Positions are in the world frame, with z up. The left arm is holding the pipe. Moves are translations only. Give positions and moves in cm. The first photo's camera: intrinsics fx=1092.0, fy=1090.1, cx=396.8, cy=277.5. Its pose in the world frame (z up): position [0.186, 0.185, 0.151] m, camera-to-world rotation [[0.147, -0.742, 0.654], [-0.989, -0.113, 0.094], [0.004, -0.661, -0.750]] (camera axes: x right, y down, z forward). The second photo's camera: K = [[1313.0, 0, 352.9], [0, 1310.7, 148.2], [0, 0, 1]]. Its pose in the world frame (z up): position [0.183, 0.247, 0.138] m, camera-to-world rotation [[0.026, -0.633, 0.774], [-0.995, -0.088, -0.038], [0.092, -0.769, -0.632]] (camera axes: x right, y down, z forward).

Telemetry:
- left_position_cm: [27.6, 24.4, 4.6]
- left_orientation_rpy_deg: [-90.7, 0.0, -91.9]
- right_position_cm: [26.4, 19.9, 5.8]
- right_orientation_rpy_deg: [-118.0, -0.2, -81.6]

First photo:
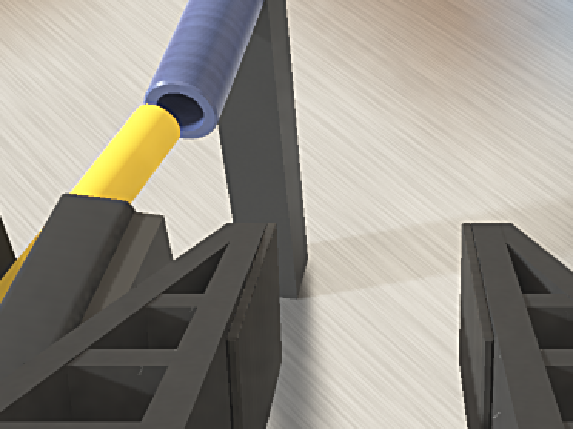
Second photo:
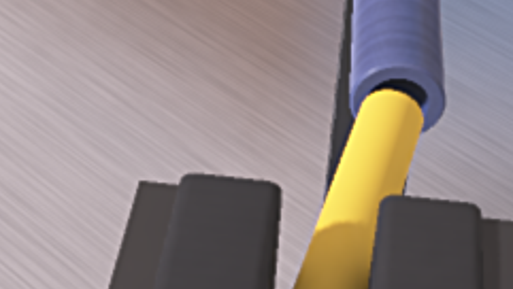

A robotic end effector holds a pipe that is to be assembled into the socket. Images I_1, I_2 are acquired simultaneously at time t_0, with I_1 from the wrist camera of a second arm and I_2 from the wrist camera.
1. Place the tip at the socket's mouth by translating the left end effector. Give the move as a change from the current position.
[0.7, -0.1, -0.3]
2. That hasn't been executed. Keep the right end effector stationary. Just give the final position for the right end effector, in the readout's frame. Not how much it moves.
[26.4, 19.9, 5.8]
